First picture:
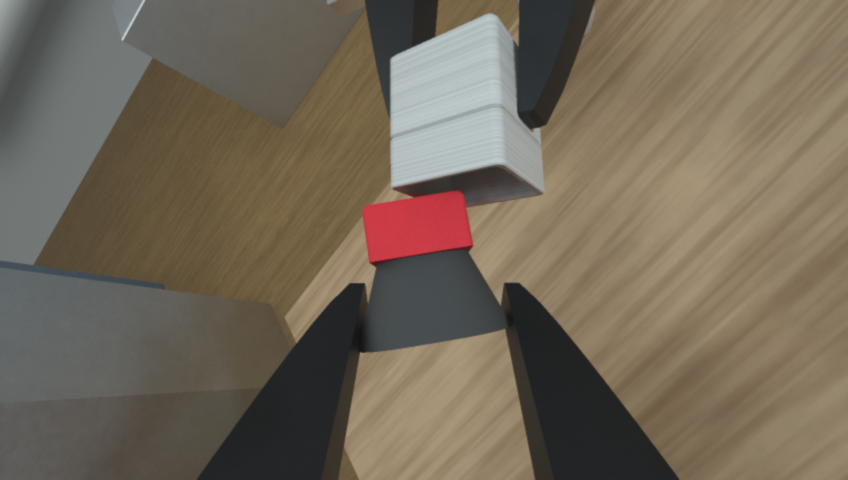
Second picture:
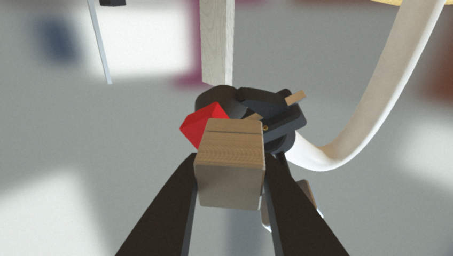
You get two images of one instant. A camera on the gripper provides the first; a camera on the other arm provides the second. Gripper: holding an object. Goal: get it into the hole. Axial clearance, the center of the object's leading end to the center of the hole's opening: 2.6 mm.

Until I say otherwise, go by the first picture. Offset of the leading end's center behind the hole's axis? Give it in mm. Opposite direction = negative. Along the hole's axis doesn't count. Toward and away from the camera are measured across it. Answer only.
9.8
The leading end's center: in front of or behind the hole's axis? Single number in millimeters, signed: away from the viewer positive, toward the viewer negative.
9.8
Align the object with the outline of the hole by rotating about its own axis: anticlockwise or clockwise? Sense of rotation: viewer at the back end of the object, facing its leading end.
Anticlockwise
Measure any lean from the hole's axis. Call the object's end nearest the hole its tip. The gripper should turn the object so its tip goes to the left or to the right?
So the tip goes to the right.
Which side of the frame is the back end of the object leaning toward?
Right
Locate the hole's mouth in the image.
(470, 191)
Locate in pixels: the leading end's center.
(414, 209)
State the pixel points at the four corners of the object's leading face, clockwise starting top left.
(363, 205), (460, 189), (454, 212), (376, 225)
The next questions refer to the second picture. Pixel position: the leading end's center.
(206, 137)
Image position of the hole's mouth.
(234, 140)
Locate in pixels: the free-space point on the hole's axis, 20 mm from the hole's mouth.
(236, 124)
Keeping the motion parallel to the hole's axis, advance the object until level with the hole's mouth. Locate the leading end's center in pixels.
(205, 139)
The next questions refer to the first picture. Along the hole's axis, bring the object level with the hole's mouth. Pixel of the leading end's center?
(414, 201)
